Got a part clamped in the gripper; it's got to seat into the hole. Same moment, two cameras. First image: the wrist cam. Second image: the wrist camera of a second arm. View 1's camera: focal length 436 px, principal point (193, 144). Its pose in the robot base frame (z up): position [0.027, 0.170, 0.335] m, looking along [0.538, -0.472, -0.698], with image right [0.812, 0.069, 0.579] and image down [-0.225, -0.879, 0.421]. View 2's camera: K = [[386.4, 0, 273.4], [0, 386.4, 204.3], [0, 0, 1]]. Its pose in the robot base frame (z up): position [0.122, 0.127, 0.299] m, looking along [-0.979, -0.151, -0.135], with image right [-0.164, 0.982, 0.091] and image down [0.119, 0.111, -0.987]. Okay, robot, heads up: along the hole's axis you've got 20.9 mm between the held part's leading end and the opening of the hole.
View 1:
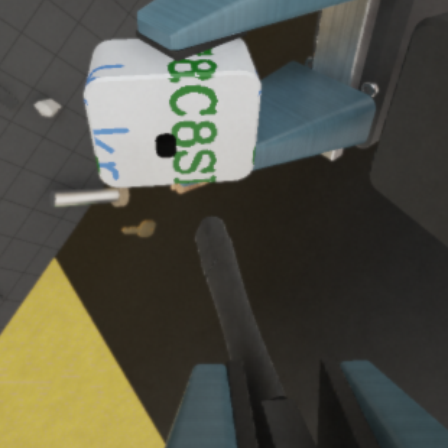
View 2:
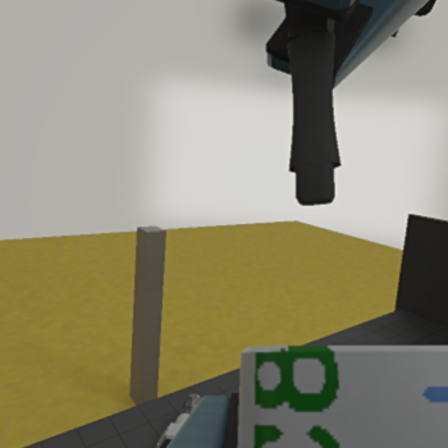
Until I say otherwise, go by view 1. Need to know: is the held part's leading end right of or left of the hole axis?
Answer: right

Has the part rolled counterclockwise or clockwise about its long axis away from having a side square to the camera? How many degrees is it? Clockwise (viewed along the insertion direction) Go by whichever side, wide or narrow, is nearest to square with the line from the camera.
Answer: clockwise, 32°

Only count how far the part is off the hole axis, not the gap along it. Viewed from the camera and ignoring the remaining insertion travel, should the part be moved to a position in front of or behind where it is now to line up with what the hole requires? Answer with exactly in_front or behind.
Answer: in_front

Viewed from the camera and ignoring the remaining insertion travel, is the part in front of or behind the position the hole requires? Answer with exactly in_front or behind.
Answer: behind

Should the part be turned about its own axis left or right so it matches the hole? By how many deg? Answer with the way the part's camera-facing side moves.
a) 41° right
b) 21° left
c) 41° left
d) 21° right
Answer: b

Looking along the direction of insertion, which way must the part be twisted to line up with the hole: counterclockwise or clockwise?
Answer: counterclockwise

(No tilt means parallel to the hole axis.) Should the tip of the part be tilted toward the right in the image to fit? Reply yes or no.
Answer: yes

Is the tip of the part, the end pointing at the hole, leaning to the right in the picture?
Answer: No

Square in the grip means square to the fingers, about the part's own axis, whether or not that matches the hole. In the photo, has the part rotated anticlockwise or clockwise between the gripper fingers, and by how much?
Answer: It has rotated 21° clockwise between the fingers.

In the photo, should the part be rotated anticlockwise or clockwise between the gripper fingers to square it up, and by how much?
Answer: It should be rotated 21° anticlockwise between the fingers.
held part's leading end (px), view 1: (208, 227)
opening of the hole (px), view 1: (166, 146)
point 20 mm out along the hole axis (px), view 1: (169, 221)
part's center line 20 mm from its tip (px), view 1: (243, 342)
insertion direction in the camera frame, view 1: [-0.08, -0.61, 0.79]
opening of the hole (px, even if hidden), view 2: (325, 353)
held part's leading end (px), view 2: (315, 202)
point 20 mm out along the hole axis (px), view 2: (319, 223)
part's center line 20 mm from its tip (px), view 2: (312, 85)
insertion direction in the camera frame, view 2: [0.00, 0.92, -0.40]
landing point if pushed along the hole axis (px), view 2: (322, 351)
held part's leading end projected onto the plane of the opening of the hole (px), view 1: (197, 148)
